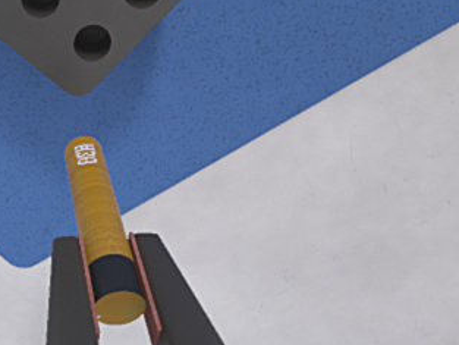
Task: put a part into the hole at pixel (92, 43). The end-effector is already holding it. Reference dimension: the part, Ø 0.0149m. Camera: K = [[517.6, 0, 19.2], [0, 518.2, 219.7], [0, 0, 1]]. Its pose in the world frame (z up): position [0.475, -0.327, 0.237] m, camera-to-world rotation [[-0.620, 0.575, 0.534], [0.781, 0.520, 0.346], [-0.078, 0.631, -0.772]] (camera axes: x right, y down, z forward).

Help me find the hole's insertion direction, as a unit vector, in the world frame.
[0.00, 0.00, -1.00]
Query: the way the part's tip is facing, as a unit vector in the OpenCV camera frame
[-0.04, -0.66, 0.75]
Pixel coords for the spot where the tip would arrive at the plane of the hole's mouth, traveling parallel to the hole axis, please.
[81, 115]
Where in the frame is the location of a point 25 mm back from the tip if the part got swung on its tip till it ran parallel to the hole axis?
[84, 189]
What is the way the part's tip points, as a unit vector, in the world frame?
[0.05, -0.11, -0.99]
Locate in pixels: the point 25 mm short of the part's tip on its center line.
[92, 191]
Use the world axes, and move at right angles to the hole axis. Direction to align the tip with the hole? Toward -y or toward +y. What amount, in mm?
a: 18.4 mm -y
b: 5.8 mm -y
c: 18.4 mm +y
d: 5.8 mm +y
a
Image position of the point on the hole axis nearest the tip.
[94, 75]
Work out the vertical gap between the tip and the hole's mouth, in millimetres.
31.1
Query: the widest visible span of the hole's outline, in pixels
39
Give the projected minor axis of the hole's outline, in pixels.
36
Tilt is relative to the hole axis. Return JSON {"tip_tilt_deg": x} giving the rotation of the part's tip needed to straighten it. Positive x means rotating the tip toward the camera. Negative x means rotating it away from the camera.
{"tip_tilt_deg": -3}
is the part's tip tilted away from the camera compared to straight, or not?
no
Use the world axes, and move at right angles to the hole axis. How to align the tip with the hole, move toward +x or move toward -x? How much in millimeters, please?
26.1 mm -x
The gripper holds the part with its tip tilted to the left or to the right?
The tip is tilted to the left.
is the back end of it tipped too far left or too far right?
right
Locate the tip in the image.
[82, 152]
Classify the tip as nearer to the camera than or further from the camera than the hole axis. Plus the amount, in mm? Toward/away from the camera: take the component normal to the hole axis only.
31.4 mm further
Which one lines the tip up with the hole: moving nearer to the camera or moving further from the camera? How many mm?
31.4 mm nearer
